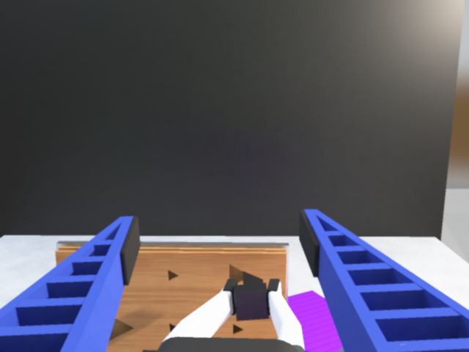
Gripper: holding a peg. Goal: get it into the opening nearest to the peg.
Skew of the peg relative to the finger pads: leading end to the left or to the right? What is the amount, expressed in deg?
10° left

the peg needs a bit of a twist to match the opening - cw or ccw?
cw

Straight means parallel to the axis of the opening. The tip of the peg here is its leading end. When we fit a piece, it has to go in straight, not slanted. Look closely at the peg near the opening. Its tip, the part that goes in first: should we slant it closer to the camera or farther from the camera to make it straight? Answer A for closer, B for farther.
B

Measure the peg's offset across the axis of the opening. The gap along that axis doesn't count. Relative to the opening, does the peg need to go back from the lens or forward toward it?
Back from the lens, 5 mm.

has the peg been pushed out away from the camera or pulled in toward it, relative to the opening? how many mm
pulled in toward the camera, 5 mm
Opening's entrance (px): (236, 276)
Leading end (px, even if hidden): (250, 279)
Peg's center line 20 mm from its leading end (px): (250, 295)
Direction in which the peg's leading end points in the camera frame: [0.01, -0.29, 0.96]
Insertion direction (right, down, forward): [0.02, -0.21, 0.98]
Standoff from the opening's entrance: 16 mm
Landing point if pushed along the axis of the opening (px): (249, 270)
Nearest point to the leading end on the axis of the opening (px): (236, 286)
